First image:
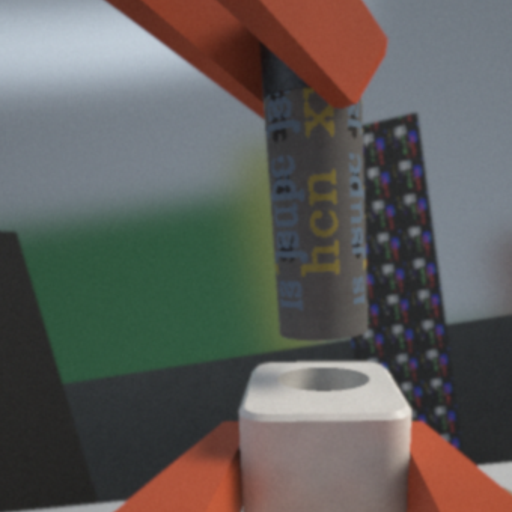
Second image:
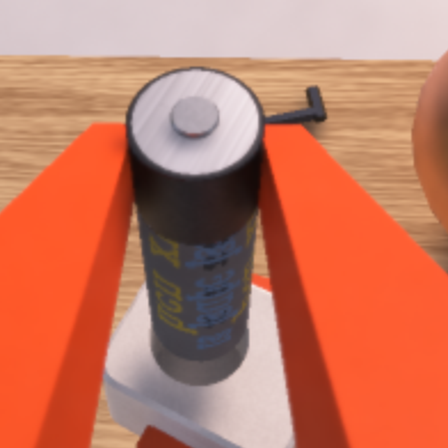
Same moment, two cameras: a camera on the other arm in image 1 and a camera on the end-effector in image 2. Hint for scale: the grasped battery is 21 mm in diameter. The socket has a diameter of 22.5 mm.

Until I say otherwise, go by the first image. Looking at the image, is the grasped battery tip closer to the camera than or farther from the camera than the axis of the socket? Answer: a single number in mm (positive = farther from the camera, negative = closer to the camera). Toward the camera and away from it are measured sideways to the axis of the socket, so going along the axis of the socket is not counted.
0.0

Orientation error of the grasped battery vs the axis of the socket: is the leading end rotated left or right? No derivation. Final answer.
Right
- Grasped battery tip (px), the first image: [323, 332]
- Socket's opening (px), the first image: [323, 378]
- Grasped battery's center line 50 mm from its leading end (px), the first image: [312, 102]
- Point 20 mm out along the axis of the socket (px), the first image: [323, 295]
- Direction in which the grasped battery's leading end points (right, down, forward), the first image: [0.05, 0.96, 0.27]
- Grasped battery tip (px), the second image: [199, 312]
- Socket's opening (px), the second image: [199, 335]
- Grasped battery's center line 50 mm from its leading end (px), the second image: [196, 190]
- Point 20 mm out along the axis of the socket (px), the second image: [199, 293]
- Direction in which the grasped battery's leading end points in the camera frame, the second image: [0.01, 0.65, 0.76]
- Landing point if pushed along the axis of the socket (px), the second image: [199, 335]
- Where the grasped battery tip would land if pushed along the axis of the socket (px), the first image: [323, 378]

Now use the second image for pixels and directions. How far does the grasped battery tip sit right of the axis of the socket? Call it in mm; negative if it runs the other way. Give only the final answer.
0.0
